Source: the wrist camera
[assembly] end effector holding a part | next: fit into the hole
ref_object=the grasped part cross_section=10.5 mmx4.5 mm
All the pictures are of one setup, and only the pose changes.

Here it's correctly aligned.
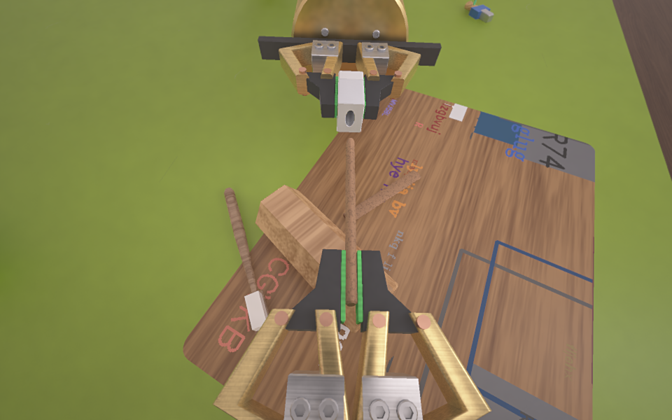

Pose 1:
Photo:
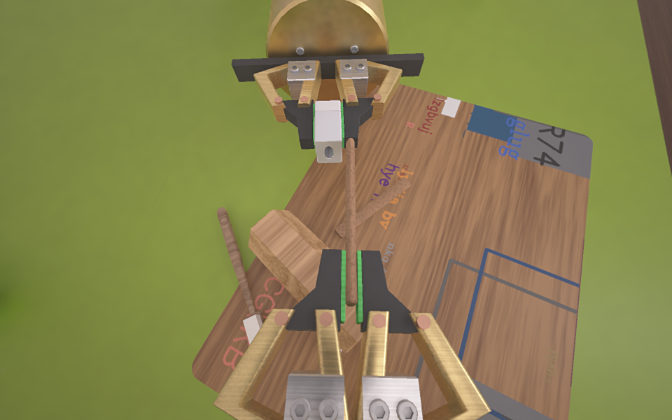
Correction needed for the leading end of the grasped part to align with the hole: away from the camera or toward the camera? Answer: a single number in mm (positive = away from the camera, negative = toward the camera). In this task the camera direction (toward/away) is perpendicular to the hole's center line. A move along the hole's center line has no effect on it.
7.6

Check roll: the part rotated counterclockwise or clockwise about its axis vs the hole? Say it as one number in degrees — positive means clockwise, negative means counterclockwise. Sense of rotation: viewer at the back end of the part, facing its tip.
3

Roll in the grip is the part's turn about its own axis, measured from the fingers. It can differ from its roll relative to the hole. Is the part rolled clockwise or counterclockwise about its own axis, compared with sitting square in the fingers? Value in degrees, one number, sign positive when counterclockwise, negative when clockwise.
0
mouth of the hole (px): (328, 152)
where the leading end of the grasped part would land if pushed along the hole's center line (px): (350, 143)

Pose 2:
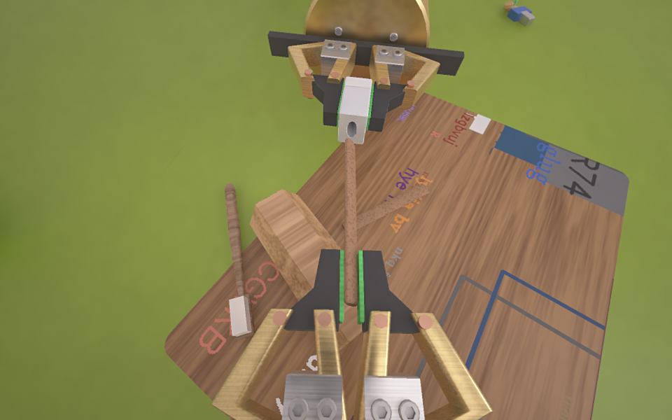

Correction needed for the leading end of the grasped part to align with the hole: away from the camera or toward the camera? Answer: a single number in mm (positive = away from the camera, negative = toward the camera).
-3.8

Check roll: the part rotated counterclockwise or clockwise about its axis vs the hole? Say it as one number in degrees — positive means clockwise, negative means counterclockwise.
-21

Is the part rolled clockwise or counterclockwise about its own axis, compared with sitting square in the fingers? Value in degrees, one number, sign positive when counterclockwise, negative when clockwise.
21
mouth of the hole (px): (351, 130)
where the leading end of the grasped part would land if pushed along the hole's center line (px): (351, 135)

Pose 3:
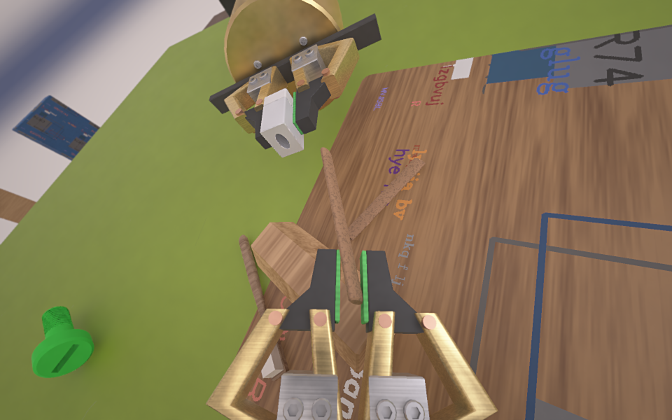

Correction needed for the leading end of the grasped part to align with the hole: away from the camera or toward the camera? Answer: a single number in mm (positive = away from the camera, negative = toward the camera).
-4.9

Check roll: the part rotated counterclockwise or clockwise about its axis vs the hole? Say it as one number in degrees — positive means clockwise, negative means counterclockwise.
-2

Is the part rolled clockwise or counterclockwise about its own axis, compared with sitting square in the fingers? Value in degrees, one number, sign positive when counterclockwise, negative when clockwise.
27
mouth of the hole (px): (282, 141)
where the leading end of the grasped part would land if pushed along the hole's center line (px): (325, 149)

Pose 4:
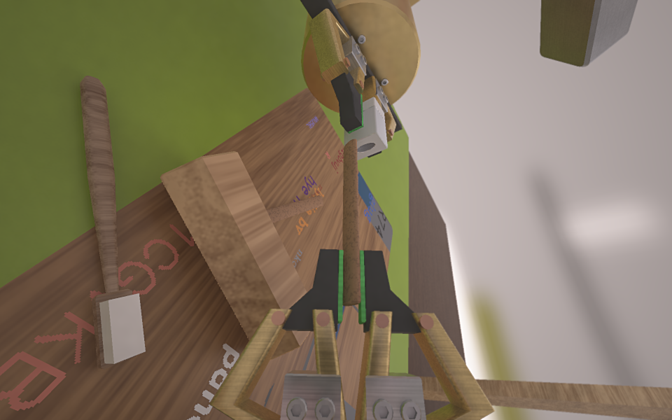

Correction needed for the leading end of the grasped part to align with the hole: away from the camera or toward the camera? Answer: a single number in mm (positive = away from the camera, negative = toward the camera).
7.1

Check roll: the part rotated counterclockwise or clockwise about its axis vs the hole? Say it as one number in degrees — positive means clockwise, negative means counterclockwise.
-25

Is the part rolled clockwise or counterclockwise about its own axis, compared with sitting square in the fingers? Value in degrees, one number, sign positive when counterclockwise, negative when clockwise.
-30
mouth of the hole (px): (365, 147)
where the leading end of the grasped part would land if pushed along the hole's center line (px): (350, 139)
